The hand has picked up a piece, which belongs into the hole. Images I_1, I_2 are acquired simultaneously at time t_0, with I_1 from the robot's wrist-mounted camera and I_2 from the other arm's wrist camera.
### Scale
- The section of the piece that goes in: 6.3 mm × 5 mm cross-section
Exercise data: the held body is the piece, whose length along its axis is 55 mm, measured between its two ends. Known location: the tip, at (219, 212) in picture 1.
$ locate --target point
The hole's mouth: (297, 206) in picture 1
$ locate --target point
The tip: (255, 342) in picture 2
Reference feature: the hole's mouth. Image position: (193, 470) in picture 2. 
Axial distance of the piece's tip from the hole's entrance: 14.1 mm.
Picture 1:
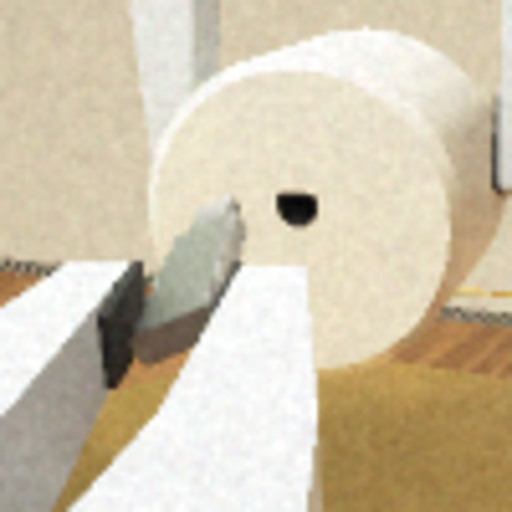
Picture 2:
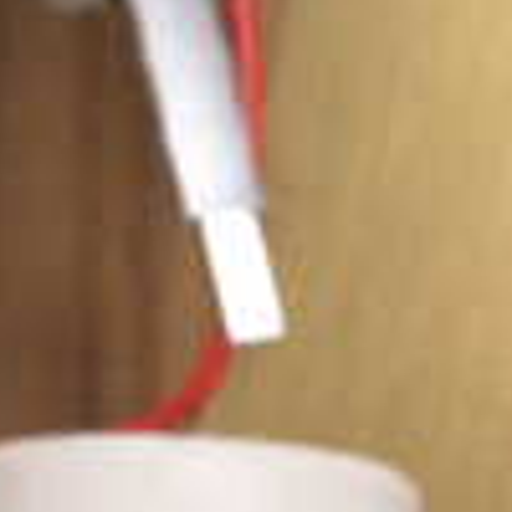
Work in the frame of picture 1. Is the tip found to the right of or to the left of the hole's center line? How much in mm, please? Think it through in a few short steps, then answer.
Tip at (219, 212), hole at (297, 206)
Gap along the axis ≈ 14.1 mm
Pushed straight in, it lands at (251, 192)
Its miss has a component of 44.6 px to the left
Scale that way ≈ 6.17 px/mm
Offset = 44.6 / 6.17 = 7.2 mm
Answer: Left, 7.2 mm
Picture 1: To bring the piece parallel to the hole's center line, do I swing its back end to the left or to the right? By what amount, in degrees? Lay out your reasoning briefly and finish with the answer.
Tip at (219, 212)
50 mm back along its center line: (180, 322)
If it were straight, that would be at (59, 308)
The difference has a component of 113.1 px to the right
At about 8.35 px/mm, that's 113.1 / 8.35 = 13.5 mm
Its back end leans asin(13.5 / 50) = 16° that way, so its tip points to the left
Answer: Left, 16°
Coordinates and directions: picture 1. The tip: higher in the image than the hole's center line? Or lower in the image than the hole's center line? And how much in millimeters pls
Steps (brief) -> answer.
Tip at (219, 212), hole at (297, 206)
Gap along the axis ≈ 14.1 mm
Pushed straight in, it lands at (251, 192)
Its miss has a component of 11.9 px toward the top of the picture
Scale that way ≈ 6.34 px/mm
Offset = 11.9 / 6.34 = 1.9 mm
Answer: Higher, 1.9 mm
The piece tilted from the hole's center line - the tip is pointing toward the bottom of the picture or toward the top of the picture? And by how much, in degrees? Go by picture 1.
Up, 2°
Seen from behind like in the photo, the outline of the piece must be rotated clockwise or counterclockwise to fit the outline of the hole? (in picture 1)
clockwise
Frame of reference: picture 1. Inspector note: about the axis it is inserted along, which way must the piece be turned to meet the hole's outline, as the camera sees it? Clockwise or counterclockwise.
clockwise
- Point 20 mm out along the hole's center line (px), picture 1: (253, 236)
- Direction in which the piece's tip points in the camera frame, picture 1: [-0.09, -0.35, 0.93]
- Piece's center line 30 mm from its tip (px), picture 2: (190, 87)
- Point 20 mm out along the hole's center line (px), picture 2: (196, 294)
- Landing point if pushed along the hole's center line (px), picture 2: (253, 468)
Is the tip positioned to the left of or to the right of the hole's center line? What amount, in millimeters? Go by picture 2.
Right, 6.6 mm
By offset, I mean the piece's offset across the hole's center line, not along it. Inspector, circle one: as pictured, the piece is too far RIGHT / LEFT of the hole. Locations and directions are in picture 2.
Right
